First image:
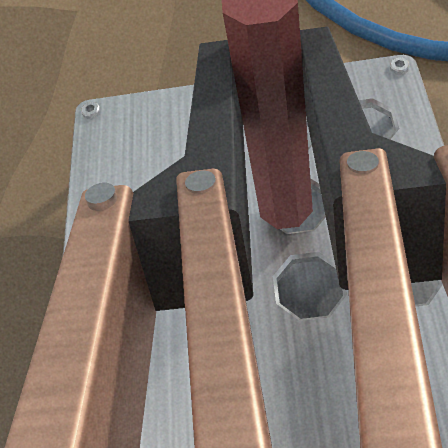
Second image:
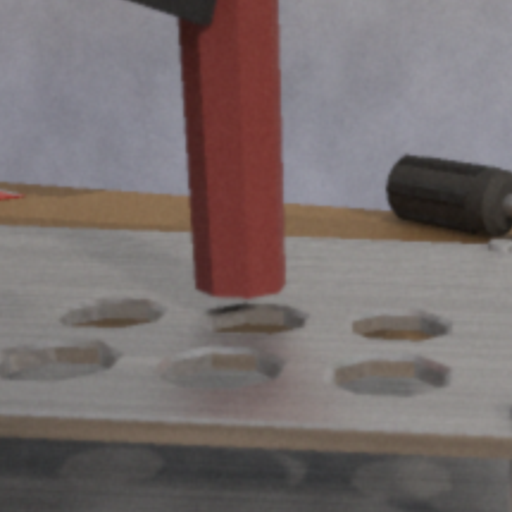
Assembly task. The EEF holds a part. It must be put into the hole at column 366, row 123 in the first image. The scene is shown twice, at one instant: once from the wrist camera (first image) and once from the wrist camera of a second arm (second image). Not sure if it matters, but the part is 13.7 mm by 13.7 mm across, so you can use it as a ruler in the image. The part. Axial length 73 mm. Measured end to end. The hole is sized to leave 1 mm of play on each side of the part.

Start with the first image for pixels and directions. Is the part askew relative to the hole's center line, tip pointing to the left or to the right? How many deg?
Left, 0.2°
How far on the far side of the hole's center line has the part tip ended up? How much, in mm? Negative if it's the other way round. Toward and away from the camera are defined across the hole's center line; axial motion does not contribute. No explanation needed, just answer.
-29.4
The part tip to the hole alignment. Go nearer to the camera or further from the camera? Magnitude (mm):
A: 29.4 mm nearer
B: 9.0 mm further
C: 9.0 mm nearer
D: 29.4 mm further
D
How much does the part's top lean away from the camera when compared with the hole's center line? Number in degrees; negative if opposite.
0.1
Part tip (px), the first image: (285, 205)
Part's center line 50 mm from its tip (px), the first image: (269, 80)
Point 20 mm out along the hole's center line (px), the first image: (367, 77)
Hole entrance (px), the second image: (388, 373)
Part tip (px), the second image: (241, 286)
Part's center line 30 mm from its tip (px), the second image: (232, 91)
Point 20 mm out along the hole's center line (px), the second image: (391, 229)
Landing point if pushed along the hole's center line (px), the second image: (242, 312)
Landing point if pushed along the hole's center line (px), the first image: (286, 213)
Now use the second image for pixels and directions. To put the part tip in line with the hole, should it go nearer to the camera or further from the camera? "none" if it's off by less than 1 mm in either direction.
Nearer
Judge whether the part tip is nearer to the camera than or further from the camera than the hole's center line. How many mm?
Further, 30.2 mm
